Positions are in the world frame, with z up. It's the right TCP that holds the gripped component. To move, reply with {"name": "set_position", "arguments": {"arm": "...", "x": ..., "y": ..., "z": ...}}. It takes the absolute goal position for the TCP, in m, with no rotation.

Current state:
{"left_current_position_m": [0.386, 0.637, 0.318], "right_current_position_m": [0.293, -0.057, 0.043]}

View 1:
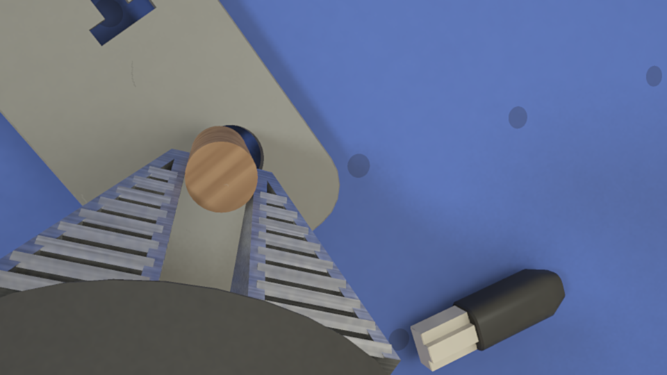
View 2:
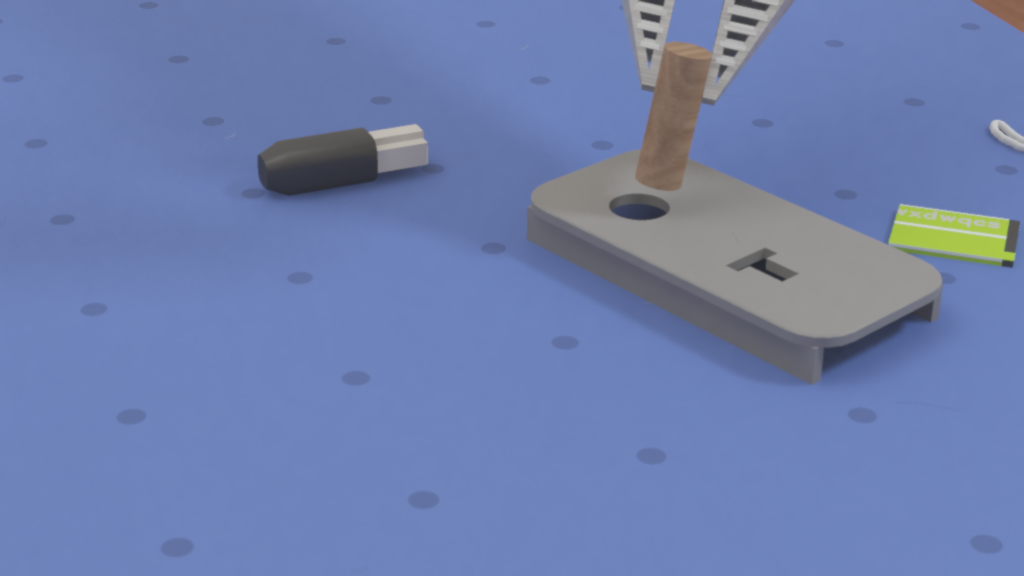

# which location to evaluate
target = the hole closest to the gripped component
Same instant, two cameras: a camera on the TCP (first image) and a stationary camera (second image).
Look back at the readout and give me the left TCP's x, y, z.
[0.386, 0.637, 0.318]
